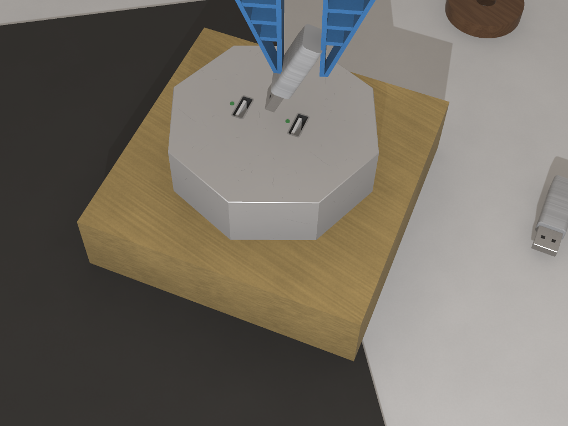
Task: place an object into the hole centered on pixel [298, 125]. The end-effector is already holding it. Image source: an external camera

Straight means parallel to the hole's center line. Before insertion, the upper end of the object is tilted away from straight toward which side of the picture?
Right

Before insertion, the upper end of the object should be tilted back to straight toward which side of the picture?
Left

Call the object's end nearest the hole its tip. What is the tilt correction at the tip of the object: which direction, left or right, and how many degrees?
Right, 22°

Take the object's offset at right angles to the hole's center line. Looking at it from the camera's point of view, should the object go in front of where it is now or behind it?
front

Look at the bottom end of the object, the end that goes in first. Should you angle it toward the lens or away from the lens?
toward

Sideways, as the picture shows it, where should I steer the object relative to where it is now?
Further right

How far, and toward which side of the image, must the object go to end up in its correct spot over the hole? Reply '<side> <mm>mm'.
right 13mm

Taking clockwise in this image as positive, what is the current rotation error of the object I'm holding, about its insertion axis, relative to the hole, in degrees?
-16°

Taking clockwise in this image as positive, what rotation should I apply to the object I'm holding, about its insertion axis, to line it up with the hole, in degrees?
+16°
